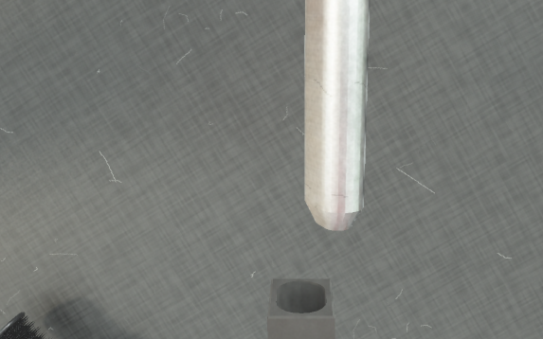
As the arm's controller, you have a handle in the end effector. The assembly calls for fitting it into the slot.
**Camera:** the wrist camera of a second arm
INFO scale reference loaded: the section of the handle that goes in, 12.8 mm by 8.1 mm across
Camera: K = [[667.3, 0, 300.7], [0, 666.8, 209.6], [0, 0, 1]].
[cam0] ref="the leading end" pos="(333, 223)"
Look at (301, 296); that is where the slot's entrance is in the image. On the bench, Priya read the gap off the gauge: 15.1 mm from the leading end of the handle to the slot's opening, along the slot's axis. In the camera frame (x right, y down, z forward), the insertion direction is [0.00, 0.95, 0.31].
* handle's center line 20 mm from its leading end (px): (334, 112)
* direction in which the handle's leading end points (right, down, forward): [0.00, 0.95, 0.30]
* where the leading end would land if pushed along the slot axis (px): (331, 300)
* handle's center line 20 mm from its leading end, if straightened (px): (334, 112)
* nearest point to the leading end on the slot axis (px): (301, 220)
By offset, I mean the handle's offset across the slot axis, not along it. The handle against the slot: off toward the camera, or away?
toward the camera
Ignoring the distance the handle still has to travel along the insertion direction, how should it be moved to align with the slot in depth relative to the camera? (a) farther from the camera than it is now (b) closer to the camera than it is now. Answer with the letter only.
a
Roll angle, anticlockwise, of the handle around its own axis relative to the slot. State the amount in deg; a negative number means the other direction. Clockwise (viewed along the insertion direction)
+27
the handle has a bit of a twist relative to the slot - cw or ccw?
ccw
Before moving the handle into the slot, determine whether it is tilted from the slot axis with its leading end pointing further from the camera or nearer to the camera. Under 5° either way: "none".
none
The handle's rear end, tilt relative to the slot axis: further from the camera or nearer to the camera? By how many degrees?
further, 1°
